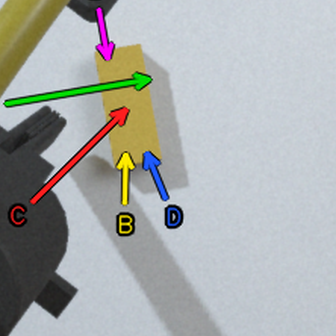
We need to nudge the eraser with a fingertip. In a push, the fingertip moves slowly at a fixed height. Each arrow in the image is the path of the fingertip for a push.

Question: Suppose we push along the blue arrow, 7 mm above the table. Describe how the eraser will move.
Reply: It slides along with almost no turn.

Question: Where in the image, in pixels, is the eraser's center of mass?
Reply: [127, 106]

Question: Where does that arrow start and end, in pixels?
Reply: From [165, 198] to [147, 154]
